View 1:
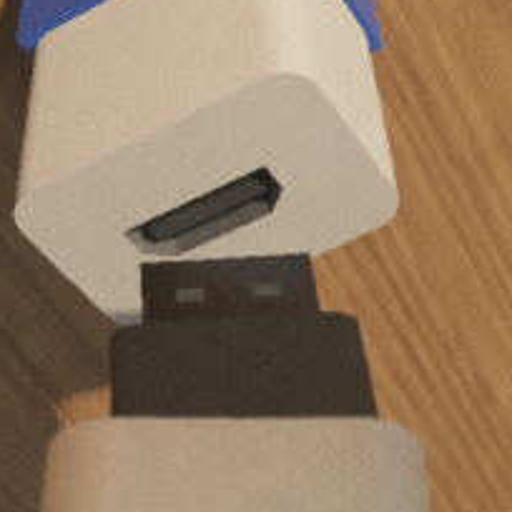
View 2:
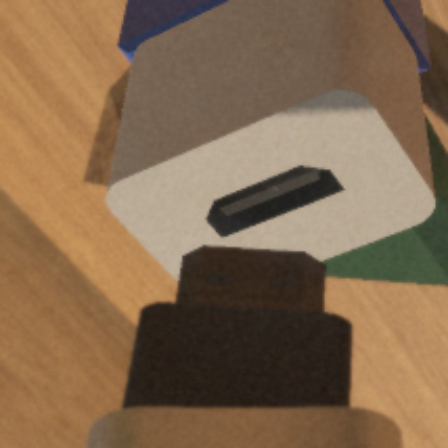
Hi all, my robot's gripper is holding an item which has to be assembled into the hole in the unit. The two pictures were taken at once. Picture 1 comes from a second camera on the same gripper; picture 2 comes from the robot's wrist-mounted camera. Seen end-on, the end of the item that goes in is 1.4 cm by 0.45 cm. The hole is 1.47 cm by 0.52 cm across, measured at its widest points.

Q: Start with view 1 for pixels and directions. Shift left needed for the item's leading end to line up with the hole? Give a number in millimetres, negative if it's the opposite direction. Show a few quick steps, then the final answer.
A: Tip at (224, 275), hole at (207, 217)
Gap along the axis ≈ 7.9 mm
Pushed straight in, it lands at (221, 210)
Its miss has a component of 14.5 px right
Scale that way ≈ 11.38 px/mm
Offset = 14.5 / 11.38 = 1.3 mm
Answer: 1.3
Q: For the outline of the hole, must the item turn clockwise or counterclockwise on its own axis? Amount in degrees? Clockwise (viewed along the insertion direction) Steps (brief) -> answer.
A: Across its tip, its midline runs from (140, 279) to (308, 269)
Matched to the hole, that would run from (154, 309) to (297, 239)
So it's rolled about 31° clockwise
Answer: counterclockwise, 31°
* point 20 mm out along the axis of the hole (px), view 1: (214, 395)
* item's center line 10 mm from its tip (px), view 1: (235, 364)
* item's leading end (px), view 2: (254, 261)
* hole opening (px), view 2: (269, 199)
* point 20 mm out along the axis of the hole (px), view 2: (263, 355)
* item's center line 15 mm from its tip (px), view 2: (240, 388)
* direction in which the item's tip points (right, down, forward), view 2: [0.09, -0.61, 0.79]
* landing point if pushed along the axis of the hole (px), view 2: (257, 204)
